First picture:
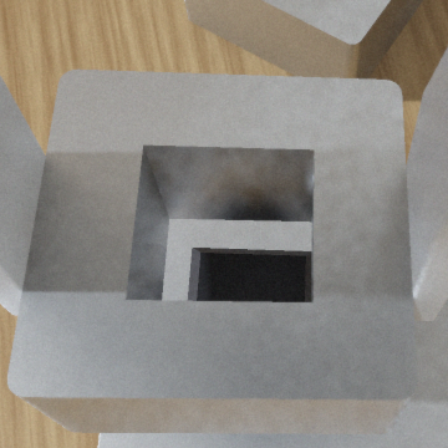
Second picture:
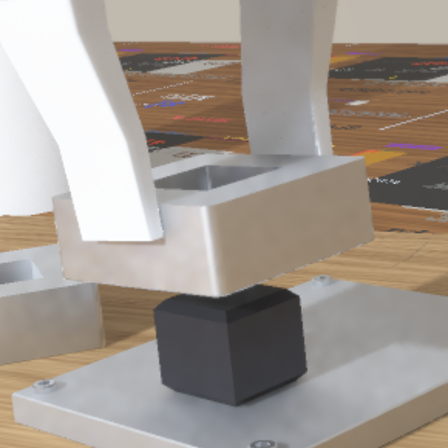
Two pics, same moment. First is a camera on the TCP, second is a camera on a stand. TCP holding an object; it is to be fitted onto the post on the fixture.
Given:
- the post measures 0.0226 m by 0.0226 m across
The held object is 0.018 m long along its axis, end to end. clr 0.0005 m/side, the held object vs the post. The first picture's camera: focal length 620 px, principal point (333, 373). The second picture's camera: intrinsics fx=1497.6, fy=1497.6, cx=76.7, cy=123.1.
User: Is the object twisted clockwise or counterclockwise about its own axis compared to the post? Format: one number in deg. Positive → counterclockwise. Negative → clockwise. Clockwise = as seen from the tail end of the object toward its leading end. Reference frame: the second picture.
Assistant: 1
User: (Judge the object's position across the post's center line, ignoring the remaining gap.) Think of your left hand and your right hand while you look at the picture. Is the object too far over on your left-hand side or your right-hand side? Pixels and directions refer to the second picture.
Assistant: It's too far over on the left-hand side.
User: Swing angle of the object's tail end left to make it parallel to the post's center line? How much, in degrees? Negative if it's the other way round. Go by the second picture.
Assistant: -2
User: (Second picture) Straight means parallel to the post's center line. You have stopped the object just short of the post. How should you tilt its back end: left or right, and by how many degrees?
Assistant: Right, 2°
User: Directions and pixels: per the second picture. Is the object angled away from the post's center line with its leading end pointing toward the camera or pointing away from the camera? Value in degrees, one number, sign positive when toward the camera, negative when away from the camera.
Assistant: 2
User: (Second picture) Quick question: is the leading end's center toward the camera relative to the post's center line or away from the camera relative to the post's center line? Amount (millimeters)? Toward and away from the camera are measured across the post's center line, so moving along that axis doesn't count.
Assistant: 1.1 mm toward
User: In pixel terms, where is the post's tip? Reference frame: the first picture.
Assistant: (250, 302)
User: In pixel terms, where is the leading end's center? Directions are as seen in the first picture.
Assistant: (238, 283)
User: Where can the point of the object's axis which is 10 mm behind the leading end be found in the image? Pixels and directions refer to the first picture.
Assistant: (231, 251)
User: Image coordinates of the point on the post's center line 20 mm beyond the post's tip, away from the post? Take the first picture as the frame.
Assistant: (239, 247)
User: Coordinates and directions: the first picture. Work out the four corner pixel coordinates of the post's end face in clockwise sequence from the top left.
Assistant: (200, 252), (306, 255), (303, 355), (192, 352)
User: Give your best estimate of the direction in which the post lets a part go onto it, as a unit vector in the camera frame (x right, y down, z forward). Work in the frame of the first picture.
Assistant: [-0.05, 0.29, 0.96]
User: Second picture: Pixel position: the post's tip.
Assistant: (225, 293)
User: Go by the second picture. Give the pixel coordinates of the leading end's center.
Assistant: (217, 259)
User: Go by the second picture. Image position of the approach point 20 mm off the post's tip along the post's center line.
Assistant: (215, 204)
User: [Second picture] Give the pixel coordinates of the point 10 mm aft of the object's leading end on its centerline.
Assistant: (211, 214)
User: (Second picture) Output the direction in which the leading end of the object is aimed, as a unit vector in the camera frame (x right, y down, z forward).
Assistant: [0.14, 0.98, 0.12]
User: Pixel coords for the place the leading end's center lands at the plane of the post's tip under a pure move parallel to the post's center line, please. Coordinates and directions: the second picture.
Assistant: (221, 295)
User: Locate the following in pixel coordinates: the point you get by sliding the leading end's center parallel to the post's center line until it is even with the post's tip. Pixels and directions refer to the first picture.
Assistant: (242, 303)
